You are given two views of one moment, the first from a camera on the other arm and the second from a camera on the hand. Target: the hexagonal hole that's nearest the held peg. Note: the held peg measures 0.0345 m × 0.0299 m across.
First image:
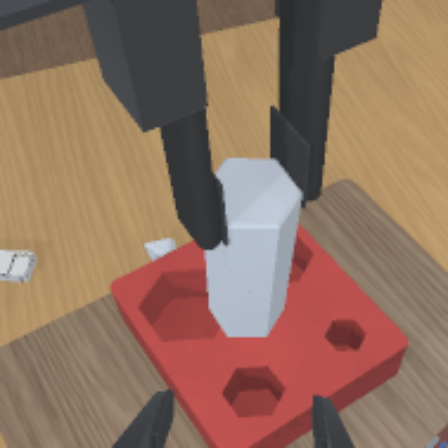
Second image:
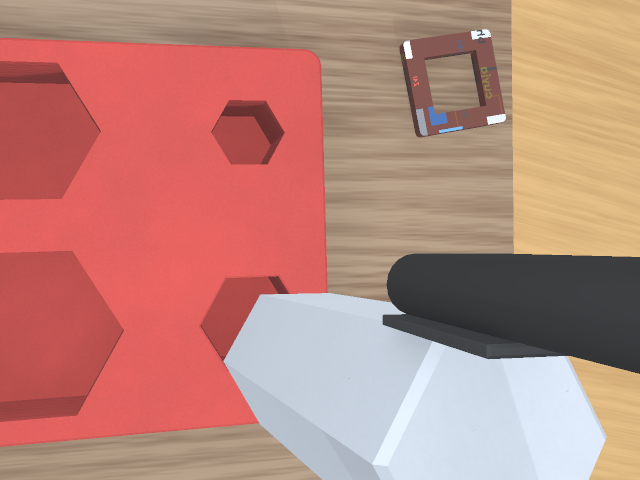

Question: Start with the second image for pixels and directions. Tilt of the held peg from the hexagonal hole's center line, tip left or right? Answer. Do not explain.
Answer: left
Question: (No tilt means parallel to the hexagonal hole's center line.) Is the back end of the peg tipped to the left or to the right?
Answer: right
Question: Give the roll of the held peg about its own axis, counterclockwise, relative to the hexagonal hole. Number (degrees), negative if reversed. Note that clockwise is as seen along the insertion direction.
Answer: -2
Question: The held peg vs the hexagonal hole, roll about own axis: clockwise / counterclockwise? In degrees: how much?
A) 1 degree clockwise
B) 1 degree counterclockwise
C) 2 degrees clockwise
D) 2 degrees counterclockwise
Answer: C
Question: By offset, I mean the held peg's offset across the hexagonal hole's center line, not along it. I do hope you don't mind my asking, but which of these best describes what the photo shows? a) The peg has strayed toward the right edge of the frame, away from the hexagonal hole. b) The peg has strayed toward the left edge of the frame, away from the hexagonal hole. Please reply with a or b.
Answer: b
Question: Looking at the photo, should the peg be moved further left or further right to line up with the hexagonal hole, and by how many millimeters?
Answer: Further right, 1.3 mm
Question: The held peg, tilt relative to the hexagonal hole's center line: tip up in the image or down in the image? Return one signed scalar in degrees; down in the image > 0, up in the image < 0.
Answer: 1
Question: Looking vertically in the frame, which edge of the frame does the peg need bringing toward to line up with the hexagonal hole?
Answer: The bottom edge
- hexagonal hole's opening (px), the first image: (253, 390)
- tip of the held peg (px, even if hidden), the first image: (246, 309)
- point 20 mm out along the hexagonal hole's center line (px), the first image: (252, 374)
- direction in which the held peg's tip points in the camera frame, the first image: [-0.07, 0.41, 0.91]
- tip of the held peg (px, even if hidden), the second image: (294, 356)
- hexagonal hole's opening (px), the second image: (253, 323)
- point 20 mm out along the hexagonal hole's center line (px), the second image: (262, 330)
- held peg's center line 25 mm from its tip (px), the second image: (332, 374)
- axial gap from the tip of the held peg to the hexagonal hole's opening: 79.3 mm
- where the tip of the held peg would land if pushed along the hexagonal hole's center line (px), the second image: (250, 320)
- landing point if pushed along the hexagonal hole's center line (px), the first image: (254, 387)
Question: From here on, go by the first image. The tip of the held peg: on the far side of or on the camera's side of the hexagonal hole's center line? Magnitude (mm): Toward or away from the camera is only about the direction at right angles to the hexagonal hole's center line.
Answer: 1.6 mm to the far side
